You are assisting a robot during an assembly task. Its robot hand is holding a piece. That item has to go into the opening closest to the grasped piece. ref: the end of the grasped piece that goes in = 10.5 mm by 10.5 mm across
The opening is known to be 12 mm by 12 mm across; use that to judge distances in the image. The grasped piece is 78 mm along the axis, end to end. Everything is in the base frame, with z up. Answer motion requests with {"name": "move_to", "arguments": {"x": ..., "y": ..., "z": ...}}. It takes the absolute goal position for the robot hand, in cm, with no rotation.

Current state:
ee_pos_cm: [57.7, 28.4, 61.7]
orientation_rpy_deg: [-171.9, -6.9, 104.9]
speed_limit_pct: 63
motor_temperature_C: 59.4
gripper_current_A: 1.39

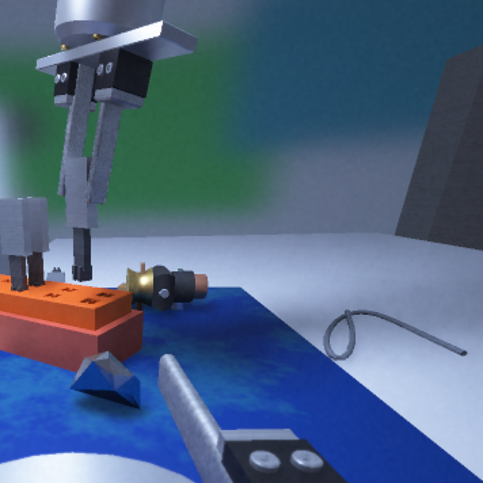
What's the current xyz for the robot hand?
[57.7, 28.4, 61.7]
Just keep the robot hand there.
{"name": "move_to", "arguments": {"x": 57.7, "y": 28.4, "z": 61.7}}
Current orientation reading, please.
[-171.9, -6.9, 104.9]
